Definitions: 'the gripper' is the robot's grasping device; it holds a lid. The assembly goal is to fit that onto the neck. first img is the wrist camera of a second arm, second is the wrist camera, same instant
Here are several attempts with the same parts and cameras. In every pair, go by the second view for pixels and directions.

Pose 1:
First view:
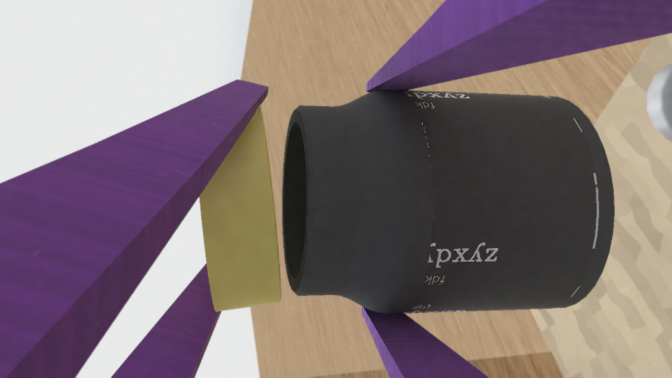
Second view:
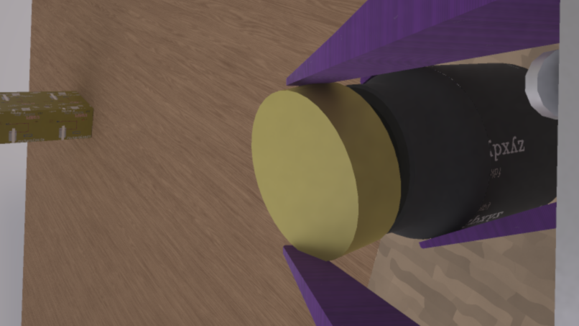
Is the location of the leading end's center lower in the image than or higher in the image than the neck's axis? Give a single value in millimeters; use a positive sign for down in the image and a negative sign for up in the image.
0
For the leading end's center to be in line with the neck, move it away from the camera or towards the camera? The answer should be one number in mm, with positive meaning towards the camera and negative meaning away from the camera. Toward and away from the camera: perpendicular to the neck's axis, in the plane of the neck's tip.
0
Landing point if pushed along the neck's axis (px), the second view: [353, 160]
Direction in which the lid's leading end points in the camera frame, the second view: [0.86, -0.21, 0.47]

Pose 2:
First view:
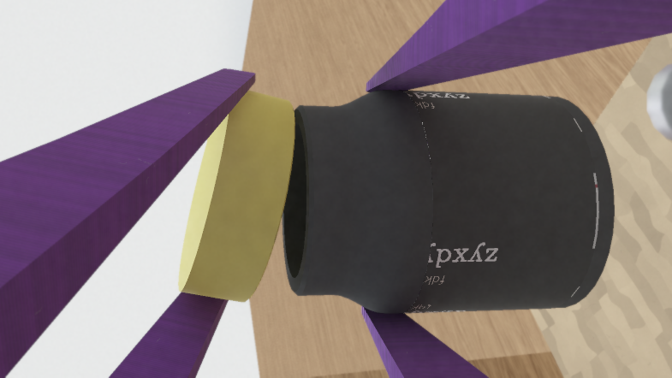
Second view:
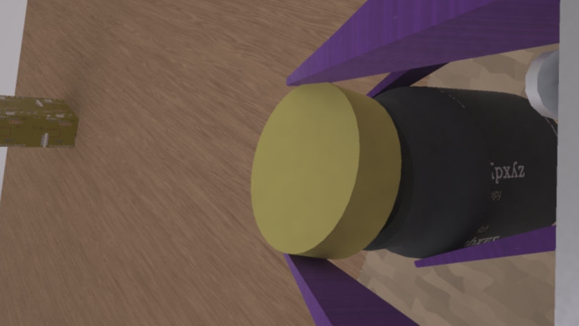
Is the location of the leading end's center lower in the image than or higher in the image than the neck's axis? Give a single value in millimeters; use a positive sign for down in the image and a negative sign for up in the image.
0
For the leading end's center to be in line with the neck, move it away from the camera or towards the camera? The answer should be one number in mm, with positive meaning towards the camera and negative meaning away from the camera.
0
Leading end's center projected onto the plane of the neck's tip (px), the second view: [356, 173]
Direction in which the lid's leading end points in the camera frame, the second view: [0.85, 0.24, 0.47]
